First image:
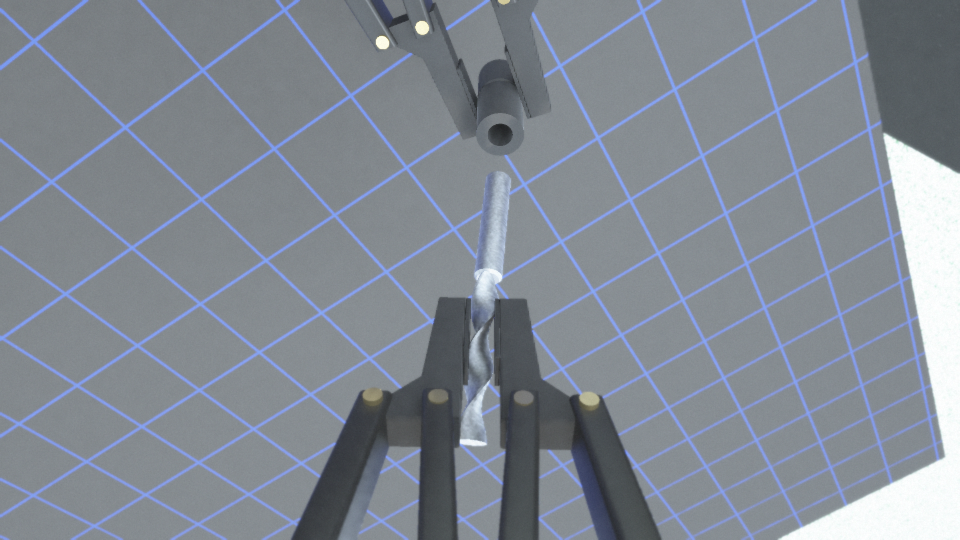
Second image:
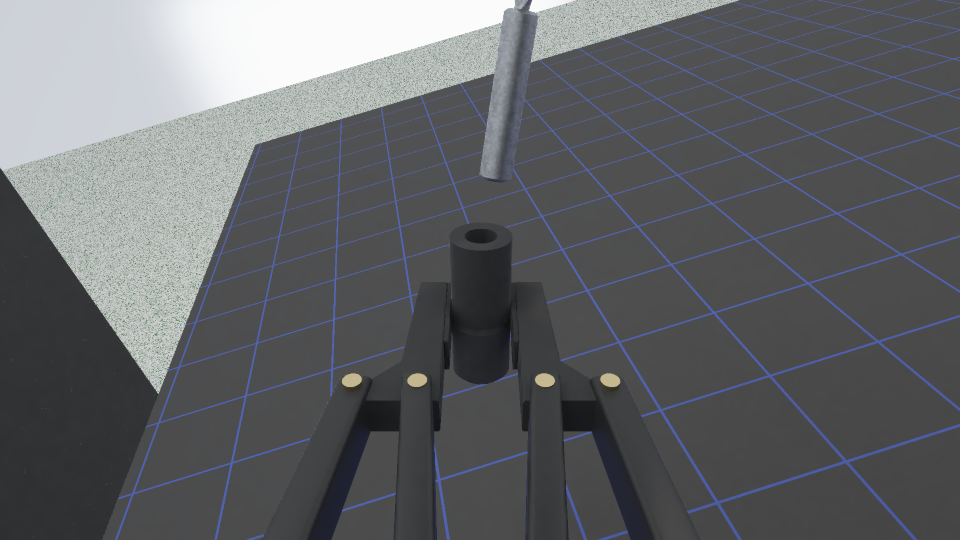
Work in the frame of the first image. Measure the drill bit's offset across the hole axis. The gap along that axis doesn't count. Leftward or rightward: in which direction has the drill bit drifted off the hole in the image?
Leftward

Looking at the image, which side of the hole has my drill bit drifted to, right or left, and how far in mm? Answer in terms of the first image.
Left, 0.7 mm

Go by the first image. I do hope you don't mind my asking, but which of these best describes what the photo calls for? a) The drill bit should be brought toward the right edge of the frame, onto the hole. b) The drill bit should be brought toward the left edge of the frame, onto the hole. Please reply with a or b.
a

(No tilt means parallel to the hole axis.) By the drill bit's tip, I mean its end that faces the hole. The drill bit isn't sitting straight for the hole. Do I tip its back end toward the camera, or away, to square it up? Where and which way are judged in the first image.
Toward

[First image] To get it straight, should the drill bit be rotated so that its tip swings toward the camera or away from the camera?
Away from the camera

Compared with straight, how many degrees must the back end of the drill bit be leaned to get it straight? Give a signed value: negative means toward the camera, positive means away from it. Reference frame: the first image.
-12°

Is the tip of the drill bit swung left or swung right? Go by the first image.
It's swung right.

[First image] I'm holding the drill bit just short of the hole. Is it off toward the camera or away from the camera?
It's off away from the camera.
